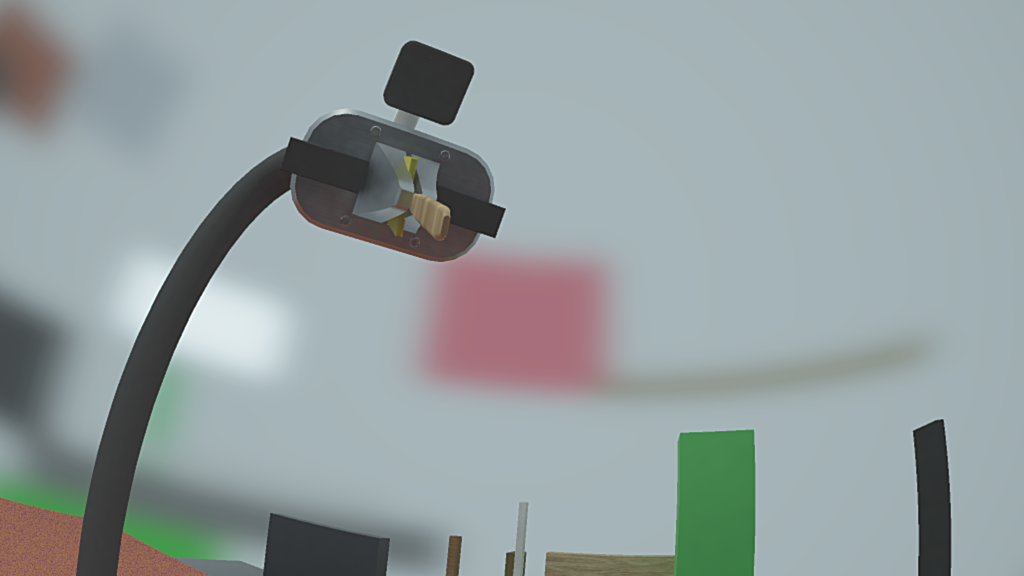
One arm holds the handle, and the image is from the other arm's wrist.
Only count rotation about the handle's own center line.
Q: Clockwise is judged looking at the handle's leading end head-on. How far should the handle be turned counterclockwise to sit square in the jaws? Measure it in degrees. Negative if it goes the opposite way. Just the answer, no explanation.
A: -8
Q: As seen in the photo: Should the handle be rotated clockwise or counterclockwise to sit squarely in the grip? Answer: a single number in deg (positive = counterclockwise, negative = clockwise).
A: -8
